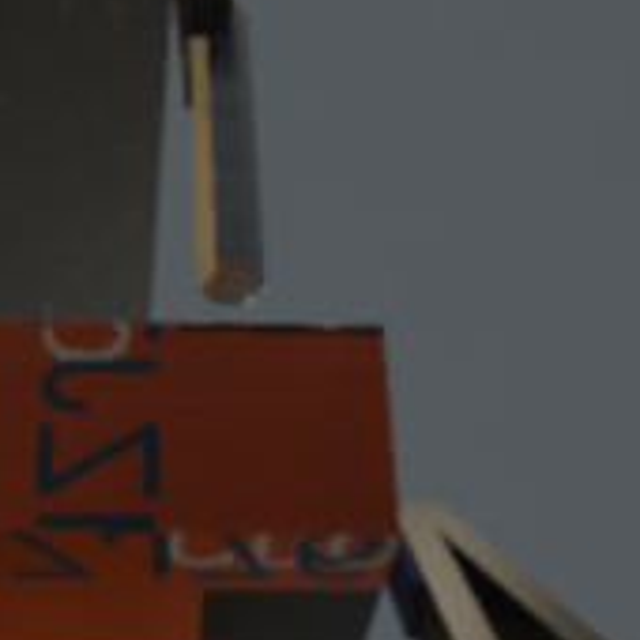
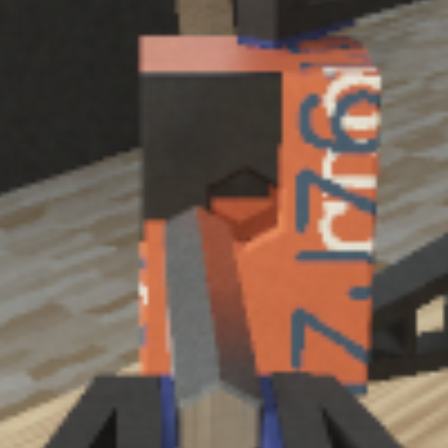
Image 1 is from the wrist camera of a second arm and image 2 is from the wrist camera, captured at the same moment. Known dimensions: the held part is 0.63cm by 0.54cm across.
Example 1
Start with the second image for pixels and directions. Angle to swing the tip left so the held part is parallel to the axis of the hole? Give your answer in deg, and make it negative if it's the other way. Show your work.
Tip at x=195, y=241
30 mm back along its center line: x=214, y=383
If it were straight, that would be at x=210, y=378
The difference has a component of 2.5 px right
At about 15.17 px/mm, that's 2.5 / 15.17 = 0.2 mm
Its back end leans asin(0.2 / 30) = 0° that way
=> 0
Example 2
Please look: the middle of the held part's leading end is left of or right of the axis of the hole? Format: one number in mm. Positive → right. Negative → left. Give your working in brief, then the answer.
Tip at x=195, y=241, hole at x=245, y=210
Gap along the axis ≈ 15.9 mm
Pushed straight in, it lands at x=189, y=188
Its miss has a component of 50.9 px left
Scale that way ≈ 11.02 px/mm
Offset = 50.9 / 11.02 = 4.6 mm
=> -4.6
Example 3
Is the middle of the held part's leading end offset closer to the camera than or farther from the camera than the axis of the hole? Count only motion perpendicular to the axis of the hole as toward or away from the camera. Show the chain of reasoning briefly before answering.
The second image: tip at x=195, y=241, hole at x=245, y=210
The first image: tip at x=231, y=289, hole at x=214, y=404
Let g be the gap along the axis, d the offset away from the second image's camera, and s the offset to the right in the second image
s ≈ -4.6 mm
In the second image it looks 1.7 mm out along the axis: 0.29 g + 0.96 d + 0.05 s = 1.7
In the first image it looks 10.6 mm out along the axis: 0.84 g + 0.12 d + 0.53 s = 10.6
Solving: g = 15.9 mm, d = -2.8 mm
=> closer
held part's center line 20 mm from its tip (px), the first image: x=224, y=131
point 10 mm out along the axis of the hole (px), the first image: x=212, y=308
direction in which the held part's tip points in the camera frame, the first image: [-0.01, 0.89, -0.46]
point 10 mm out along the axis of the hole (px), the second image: x=252, y=243
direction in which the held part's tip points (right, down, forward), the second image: [-0.01, -0.37, 0.93]
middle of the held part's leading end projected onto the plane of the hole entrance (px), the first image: x=235, y=436
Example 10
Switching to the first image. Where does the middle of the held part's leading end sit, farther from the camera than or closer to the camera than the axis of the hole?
farther
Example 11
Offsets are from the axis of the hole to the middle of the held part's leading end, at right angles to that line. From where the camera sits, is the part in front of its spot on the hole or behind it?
behind
